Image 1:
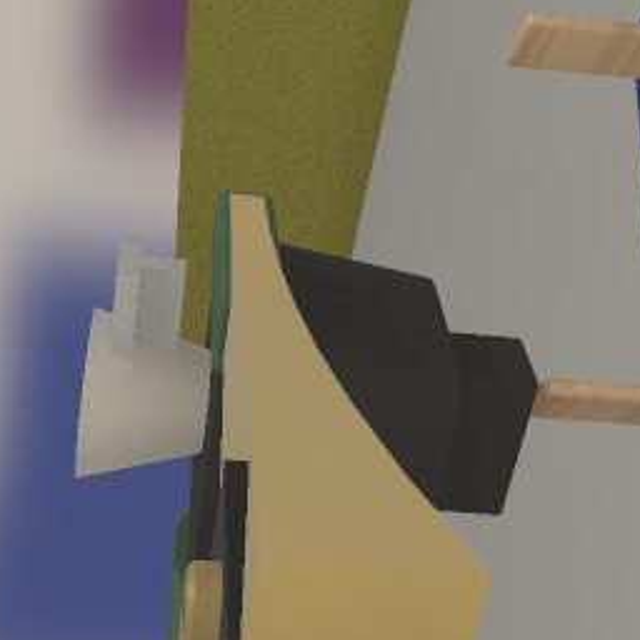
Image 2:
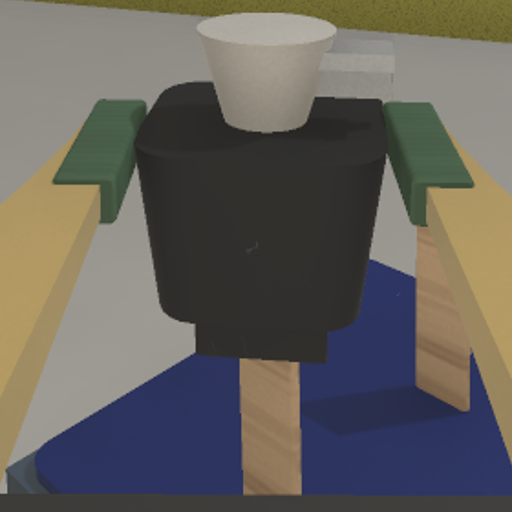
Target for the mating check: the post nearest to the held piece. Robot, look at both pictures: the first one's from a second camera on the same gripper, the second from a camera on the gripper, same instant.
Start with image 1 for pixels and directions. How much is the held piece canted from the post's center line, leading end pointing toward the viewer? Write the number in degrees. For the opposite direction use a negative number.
-3
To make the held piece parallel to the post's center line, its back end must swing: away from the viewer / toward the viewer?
away
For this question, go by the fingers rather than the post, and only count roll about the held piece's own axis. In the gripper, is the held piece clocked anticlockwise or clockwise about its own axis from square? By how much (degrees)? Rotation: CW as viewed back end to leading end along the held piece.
5° clockwise
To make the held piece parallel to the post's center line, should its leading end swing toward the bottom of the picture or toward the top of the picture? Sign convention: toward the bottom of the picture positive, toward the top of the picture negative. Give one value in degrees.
-1
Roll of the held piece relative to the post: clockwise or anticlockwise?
anticlockwise
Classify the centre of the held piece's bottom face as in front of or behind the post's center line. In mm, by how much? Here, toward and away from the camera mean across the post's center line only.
5.7 mm in front
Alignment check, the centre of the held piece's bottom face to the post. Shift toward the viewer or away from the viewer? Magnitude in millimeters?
5.7 mm away
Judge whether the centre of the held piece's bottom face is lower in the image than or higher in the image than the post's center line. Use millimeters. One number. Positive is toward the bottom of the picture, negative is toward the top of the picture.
+4.4
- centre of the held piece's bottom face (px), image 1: (511, 427)
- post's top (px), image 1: (530, 397)
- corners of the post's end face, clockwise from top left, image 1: (517, 403), (543, 381), (543, 391), (517, 412)
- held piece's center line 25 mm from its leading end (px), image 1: (338, 412)
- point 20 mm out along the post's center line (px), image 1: (396, 387)
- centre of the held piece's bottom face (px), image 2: (263, 341)
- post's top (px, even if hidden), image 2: (267, 339)
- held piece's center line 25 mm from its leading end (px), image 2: (264, 216)
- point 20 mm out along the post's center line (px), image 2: (265, 243)
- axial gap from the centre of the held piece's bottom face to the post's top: 4.3 mm
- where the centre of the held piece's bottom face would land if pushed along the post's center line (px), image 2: (263, 362)
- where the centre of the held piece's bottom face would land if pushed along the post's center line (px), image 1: (540, 429)
